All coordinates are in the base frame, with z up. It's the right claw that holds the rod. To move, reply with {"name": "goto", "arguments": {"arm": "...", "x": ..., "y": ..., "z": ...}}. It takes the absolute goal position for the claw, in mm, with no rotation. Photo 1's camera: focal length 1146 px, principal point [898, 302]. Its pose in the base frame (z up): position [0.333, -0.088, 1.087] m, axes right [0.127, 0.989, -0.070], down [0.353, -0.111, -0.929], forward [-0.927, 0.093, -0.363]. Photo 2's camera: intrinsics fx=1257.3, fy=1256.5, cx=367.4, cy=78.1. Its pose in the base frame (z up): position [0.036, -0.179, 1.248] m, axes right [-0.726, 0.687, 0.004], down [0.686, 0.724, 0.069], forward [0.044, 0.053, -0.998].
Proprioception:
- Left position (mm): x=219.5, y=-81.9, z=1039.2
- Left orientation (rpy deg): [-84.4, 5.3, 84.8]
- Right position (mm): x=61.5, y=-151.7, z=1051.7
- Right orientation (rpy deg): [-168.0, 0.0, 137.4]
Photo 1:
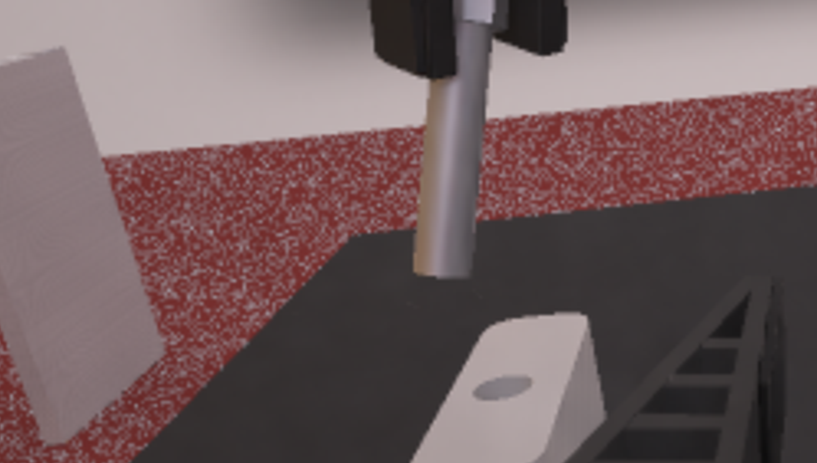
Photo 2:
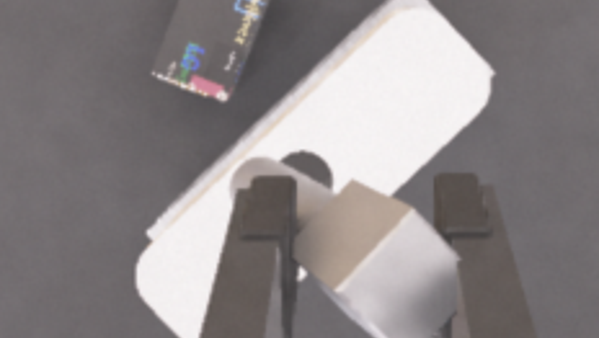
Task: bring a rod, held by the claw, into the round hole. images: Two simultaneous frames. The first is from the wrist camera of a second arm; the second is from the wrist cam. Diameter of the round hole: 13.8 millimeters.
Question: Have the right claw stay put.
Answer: {"name": "goto", "arguments": {"arm": "right", "x": 61.5, "y": -151.7, "z": 1051.7}}
